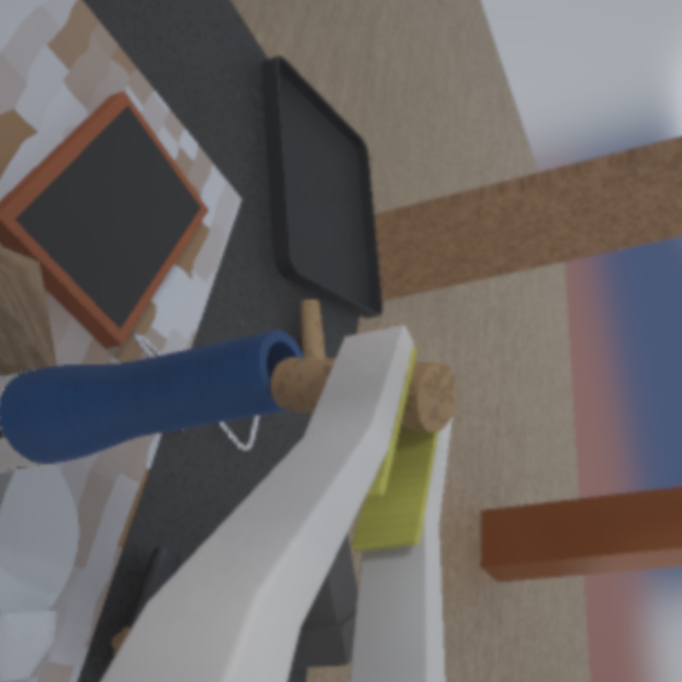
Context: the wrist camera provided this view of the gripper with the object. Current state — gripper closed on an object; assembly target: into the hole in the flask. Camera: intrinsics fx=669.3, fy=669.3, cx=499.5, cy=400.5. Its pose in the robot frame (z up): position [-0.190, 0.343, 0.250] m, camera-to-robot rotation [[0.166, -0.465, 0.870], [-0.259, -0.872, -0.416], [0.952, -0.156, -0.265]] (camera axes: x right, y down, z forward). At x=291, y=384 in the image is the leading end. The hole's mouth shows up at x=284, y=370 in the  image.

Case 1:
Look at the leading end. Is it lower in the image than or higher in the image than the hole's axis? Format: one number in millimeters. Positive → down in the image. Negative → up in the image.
4
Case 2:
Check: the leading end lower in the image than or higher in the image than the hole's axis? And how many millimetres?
lower, 4 mm
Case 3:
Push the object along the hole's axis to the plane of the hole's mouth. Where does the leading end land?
x=277, y=386
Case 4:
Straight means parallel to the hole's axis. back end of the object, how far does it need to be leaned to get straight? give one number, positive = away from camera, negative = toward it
+14°
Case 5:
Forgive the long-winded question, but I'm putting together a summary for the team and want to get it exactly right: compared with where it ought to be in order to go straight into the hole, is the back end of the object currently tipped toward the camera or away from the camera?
Toward
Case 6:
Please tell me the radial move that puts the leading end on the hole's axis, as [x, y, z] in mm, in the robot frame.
[5.8, 1.8, 0.0]
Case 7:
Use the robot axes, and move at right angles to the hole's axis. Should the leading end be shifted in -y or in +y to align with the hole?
+y
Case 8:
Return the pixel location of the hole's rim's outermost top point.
x=278, y=341
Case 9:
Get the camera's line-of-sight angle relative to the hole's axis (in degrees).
58 degrees
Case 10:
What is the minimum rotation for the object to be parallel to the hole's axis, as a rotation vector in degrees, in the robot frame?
[-6, 17, 0]
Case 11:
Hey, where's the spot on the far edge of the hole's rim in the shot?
x=300, y=367
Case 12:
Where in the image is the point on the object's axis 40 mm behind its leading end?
x=426, y=396
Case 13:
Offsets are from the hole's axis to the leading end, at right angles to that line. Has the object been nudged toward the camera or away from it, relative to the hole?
Toward it
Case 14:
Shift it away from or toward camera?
Away
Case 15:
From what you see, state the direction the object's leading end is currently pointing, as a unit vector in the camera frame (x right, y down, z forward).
[-0.88, -0.08, 0.47]
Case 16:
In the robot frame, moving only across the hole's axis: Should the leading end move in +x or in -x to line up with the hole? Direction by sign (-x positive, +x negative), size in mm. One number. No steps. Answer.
-6
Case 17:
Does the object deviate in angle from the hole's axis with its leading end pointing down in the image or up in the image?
up
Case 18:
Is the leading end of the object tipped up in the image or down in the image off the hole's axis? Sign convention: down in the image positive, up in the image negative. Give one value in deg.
-11
